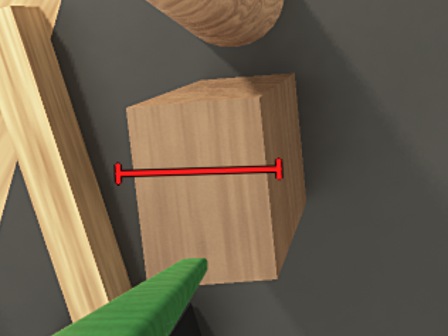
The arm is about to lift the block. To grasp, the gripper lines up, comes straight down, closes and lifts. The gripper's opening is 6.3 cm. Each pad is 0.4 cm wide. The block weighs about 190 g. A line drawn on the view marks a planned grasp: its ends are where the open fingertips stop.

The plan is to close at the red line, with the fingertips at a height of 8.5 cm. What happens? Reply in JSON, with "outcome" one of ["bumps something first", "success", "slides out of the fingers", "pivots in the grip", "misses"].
{"outcome": "misses"}
